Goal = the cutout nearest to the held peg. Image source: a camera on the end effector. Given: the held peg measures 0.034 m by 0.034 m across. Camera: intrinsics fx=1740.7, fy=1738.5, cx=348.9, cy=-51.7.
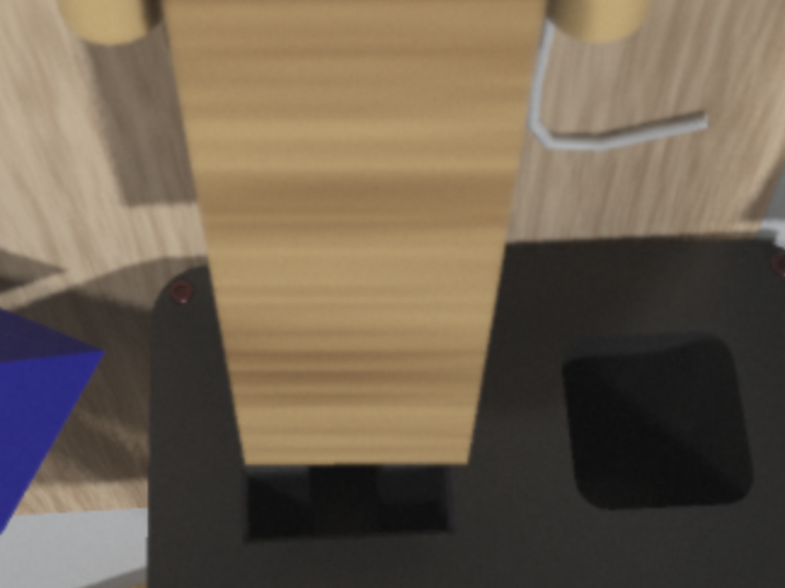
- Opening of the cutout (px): (344, 433)
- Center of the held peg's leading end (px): (355, 357)
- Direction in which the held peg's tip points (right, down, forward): [0.00, 0.55, 0.84]
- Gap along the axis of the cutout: 38 mm
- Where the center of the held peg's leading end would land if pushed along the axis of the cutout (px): (356, 432)
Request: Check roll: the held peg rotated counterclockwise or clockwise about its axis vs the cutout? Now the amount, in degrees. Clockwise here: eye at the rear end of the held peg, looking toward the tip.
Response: Clockwise, 2.6°
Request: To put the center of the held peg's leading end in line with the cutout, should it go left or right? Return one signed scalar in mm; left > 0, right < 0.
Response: 2
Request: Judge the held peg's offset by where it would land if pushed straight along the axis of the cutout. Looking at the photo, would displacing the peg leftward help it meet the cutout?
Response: Yes
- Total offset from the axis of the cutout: 2 mm
